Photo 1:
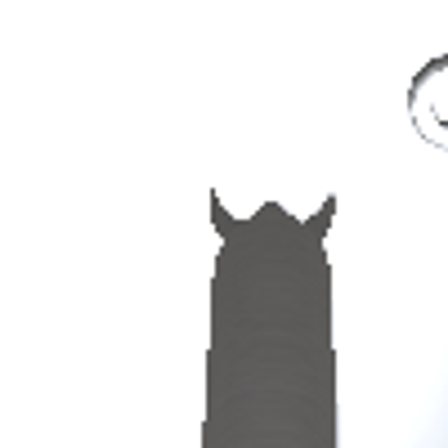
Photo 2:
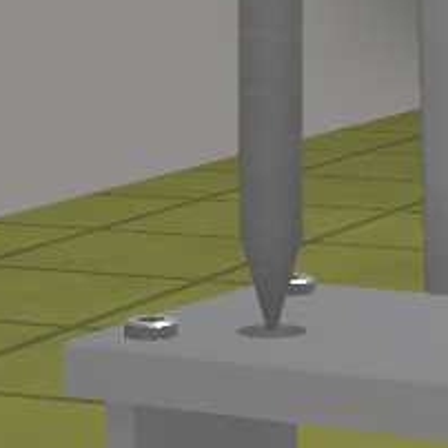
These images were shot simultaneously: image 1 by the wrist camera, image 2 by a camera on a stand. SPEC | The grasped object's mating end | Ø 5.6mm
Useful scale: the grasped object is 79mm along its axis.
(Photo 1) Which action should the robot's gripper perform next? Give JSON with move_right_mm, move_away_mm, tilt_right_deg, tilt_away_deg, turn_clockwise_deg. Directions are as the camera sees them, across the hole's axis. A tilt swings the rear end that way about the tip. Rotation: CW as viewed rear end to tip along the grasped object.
{"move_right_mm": 0.0, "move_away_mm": 0.0, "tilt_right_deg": 0, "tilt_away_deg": 0, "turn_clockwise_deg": 0}
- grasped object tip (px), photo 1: (272,206)
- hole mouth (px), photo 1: (272,205)
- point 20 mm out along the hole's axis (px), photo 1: (270,376)
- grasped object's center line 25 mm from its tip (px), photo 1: (270,429)
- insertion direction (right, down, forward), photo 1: [-0.01, -0.41, 0.91]
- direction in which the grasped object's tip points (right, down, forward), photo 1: [-0.01, -0.41, 0.91]
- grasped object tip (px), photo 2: (271,329)
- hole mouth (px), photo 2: (271,330)
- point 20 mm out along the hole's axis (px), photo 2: (270,108)
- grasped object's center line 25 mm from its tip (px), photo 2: (270,50)
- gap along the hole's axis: 0.2 mm
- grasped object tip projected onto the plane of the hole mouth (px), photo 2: (271,330)
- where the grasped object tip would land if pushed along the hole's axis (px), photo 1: (272,205)

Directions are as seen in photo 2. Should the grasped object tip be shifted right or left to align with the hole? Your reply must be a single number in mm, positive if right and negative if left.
0.0
